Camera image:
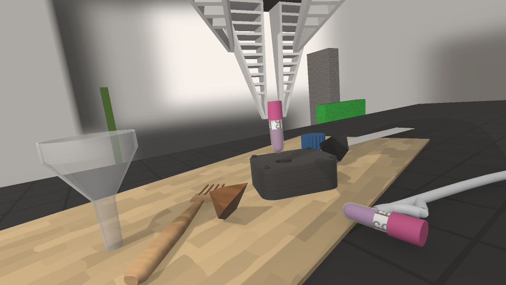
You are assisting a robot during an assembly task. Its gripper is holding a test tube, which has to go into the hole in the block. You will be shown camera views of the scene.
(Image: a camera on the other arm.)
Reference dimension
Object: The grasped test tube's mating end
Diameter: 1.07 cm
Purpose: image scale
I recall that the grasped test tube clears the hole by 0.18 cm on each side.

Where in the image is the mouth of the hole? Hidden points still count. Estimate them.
(283, 160)
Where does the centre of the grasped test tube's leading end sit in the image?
(278, 152)
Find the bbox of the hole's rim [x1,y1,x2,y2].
[275, 158, 292, 162]
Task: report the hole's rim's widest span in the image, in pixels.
17
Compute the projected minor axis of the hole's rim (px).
4
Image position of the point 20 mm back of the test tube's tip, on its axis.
(276, 129)
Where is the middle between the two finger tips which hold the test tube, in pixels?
(274, 117)
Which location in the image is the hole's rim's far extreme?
(283, 158)
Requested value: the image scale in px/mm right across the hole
1.2
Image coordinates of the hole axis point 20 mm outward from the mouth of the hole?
(282, 137)
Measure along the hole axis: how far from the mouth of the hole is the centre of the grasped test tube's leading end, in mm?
7.7 mm
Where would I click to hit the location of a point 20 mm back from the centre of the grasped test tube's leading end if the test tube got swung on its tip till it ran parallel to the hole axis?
(276, 129)
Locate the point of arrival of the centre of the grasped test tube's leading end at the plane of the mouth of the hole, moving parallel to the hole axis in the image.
(279, 161)
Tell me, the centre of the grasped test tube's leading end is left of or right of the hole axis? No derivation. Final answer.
Left
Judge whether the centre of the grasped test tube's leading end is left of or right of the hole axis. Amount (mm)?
3.9 mm left
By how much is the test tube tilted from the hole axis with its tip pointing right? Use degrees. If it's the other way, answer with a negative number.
1
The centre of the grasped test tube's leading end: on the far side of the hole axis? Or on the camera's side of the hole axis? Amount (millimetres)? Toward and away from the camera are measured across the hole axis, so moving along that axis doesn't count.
Hard to tell from this view: probably between 10.0 mm to the camera's side and 4.0 mm to the far side. A closer look or another angle would help.
